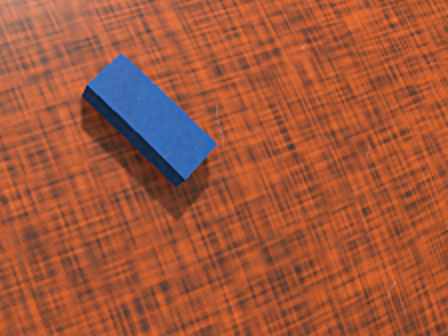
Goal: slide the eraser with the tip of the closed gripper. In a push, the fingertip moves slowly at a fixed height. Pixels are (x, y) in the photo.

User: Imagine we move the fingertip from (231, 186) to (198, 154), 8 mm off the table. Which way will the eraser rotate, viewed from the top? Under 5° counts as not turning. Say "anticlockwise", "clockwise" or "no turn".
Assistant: no turn
